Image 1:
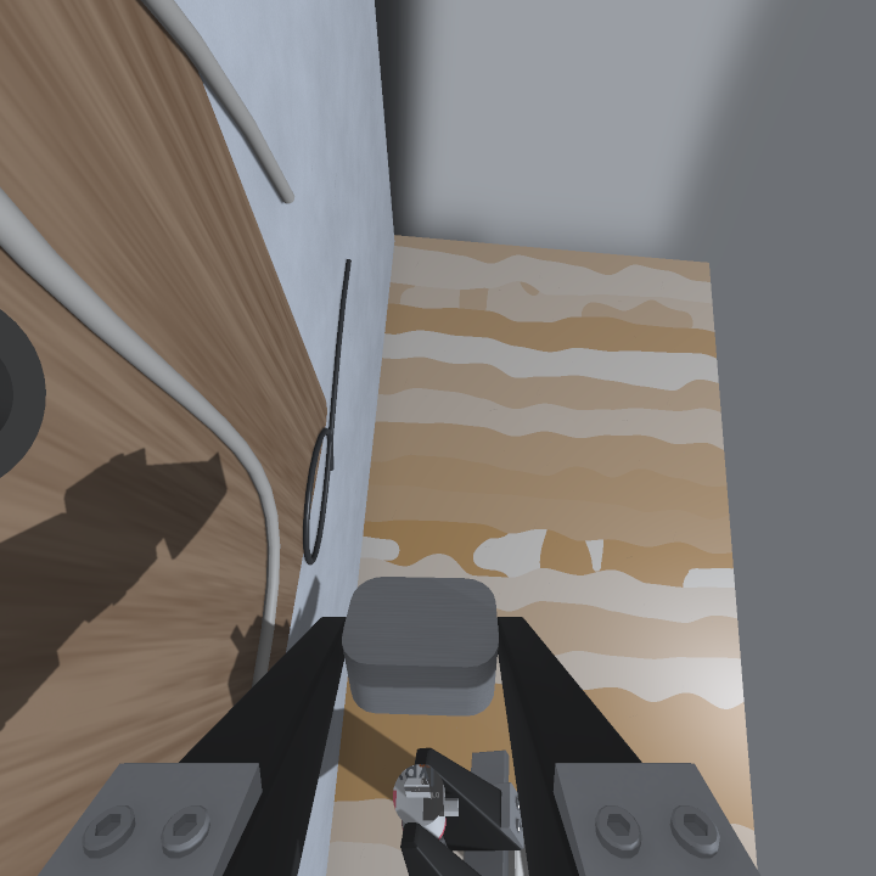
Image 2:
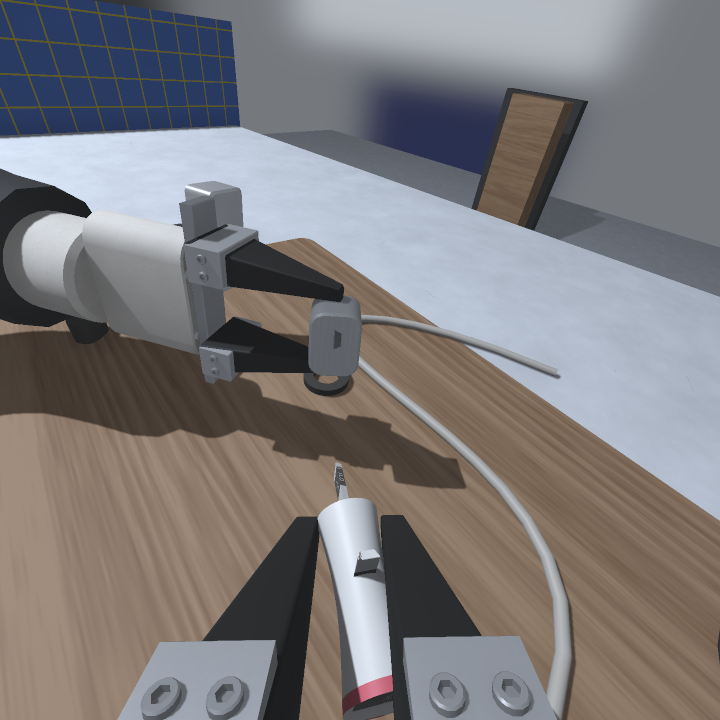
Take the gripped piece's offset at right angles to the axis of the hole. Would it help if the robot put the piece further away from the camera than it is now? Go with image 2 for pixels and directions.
No
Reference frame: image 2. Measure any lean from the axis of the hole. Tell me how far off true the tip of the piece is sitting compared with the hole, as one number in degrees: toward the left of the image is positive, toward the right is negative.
10°
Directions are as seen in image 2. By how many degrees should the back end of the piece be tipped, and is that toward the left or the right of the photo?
10°, toward the left.
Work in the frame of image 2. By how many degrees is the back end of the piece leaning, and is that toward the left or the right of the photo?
10°, toward the right.
